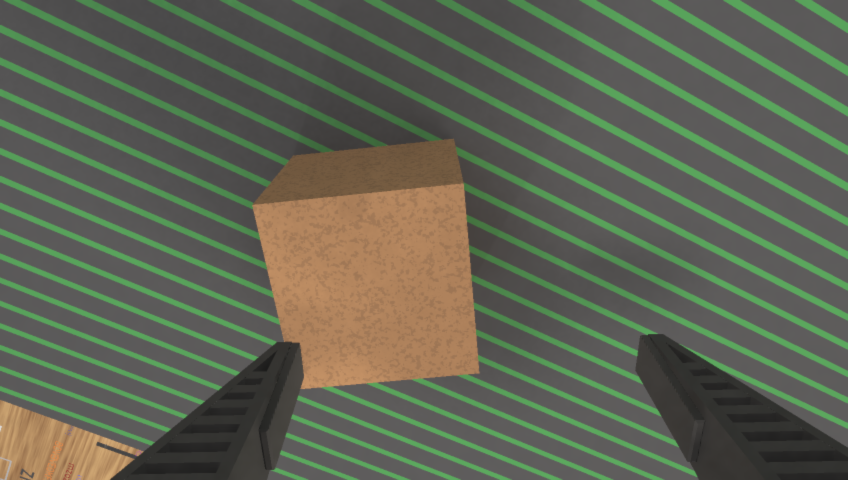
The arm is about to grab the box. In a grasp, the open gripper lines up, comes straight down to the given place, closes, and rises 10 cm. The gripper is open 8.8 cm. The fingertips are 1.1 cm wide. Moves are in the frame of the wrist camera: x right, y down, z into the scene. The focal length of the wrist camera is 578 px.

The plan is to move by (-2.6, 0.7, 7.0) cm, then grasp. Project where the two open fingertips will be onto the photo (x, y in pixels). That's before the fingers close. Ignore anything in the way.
(272, 339) and (501, 334)

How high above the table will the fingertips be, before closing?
1.6 cm

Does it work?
No.

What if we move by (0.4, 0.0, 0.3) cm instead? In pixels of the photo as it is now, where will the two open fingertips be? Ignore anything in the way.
(319, 356) and (646, 350)

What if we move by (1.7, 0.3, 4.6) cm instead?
(380, 339) and (637, 334)

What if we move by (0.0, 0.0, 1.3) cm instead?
(312, 350) and (620, 343)
